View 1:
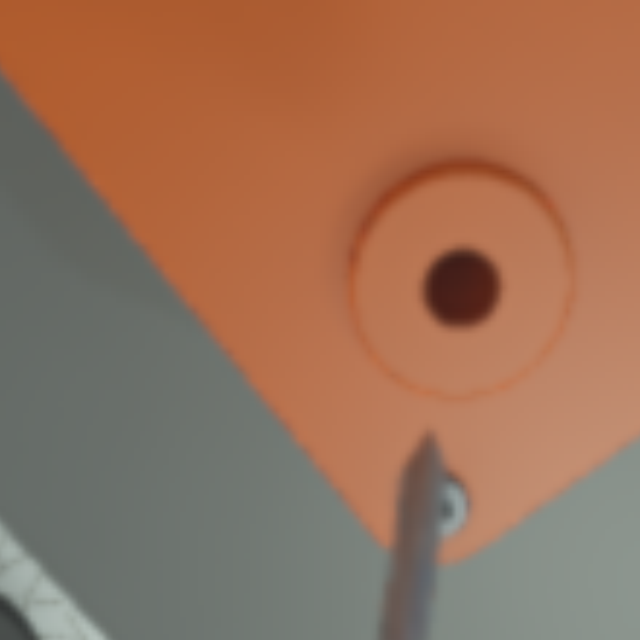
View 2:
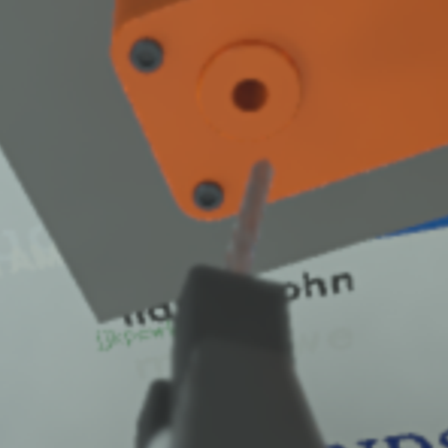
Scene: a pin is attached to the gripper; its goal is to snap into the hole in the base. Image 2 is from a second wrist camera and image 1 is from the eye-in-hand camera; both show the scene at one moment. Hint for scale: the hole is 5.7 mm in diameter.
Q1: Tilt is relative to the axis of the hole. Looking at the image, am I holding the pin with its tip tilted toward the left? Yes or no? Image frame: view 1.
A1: No
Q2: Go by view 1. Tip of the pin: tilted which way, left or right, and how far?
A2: 9° to the right
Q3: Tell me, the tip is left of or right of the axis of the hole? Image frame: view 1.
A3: Left
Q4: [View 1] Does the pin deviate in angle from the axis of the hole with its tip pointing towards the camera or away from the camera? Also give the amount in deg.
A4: Towards, 10 degrees
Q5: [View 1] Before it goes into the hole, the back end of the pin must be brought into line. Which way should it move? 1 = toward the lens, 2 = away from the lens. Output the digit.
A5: 1
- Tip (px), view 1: (430, 431)
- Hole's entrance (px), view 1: (461, 289)
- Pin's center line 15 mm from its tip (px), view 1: (411, 582)
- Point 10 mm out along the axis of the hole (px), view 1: (471, 342)
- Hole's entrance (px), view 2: (250, 95)
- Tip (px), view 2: (265, 159)
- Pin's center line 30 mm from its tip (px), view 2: (240, 253)
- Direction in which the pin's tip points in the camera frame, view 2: [0.14, -0.53, 0.84]
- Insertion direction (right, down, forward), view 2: [-0.02, -0.68, 0.74]
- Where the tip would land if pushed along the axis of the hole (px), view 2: (256, 74)
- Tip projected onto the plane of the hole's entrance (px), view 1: (412, 292)
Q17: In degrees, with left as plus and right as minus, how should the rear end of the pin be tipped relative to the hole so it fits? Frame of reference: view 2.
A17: -8°
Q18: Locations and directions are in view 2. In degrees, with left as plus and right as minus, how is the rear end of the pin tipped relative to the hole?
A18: +8°
